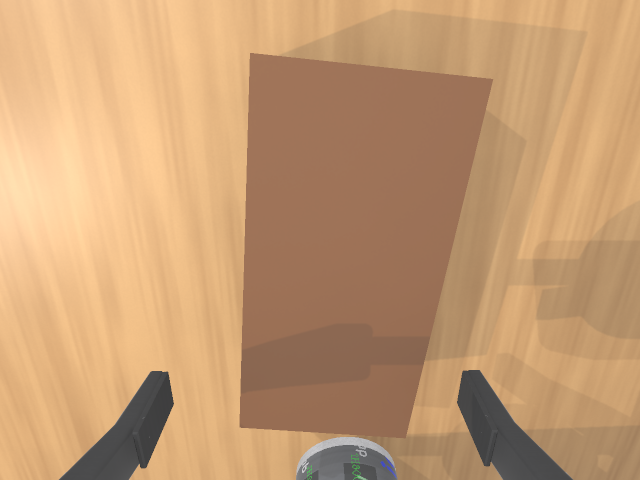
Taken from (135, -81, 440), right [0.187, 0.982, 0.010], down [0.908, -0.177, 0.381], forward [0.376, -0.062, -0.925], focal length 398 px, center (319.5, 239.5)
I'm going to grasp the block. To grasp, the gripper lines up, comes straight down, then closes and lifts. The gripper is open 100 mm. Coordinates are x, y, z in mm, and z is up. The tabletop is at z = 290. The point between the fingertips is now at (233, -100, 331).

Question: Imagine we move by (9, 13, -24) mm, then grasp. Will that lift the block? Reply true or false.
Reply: true
